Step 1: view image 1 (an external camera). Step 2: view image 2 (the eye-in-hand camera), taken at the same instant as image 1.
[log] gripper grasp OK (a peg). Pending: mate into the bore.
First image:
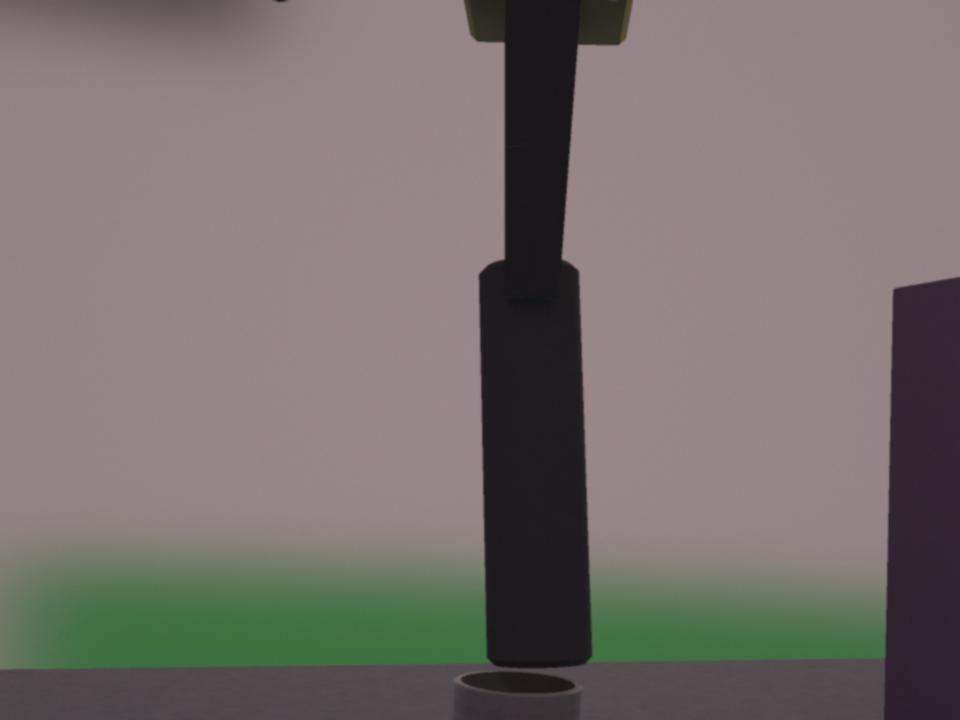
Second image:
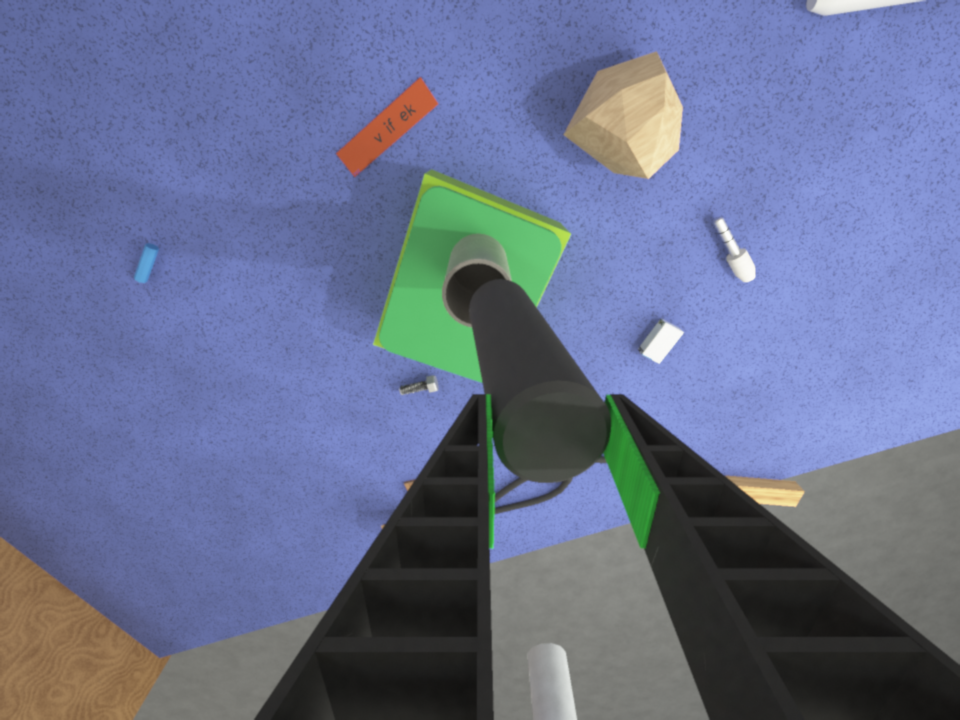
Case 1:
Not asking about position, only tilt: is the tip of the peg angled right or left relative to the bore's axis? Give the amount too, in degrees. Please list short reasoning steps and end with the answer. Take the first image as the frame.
Tip at [539, 664]
50 mm back along its center line: [534, 480]
If it were straight, that would be at [547, 480]
The difference has a component of 13.0 px left
At about 3.6 px/mm, that's 13.0 / 3.6 = 3.6 mm
Its back end leans asin(3.6 / 50) = 4° that way, so its tip points right
Final answer: 4 degrees right
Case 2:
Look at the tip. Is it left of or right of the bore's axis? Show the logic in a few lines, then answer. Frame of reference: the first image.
Tip at [539, 664], bore at [517, 682]
Gap along the axis ≈ 3.3 mm
Pushed straight in, it lands at [539, 676]
Its miss has a component of 21.0 px right
Scale that way ≈ 3.73 px/mm
Offset = 21.0 / 3.73 = 5.6 mm
Final answer: right
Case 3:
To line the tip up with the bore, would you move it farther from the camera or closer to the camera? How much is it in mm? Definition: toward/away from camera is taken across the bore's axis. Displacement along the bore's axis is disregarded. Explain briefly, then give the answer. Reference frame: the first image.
The first image: tip at [539, 664], bore at [517, 682]
The second image: tip at [499, 308], bore at [477, 295]
Let g be the gap along the axis, d the offset away from the first image's camera, and s the offset to the right in the first image
s ≈ 5.6 mm
In the first image it looks 5.0 mm out along the axis: 0.98 g + 0.18 d = 5.0
In the second image it looks 10.3 mm across the axis (right is positive): 1.0 d + 0.02 s = 10.3
Solving: g = 3.2 mm, d = 10.2 mm
Final answer: 10.2 mm closer
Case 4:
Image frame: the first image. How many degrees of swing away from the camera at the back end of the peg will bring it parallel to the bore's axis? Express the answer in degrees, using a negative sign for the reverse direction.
-4
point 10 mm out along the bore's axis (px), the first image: [519, 643]
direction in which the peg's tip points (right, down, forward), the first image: [0.02, 0.99, -0.16]
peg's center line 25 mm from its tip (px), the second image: [506, 325]
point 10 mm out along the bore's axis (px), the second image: [477, 302]
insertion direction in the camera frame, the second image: [0.00, -0.45, 0.89]
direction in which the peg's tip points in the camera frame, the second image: [-0.08, -0.39, 0.92]
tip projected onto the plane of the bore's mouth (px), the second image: [499, 306]
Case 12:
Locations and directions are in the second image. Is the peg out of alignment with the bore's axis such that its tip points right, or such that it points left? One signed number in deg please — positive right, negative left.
-5
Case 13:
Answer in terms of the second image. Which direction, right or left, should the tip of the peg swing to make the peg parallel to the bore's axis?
right
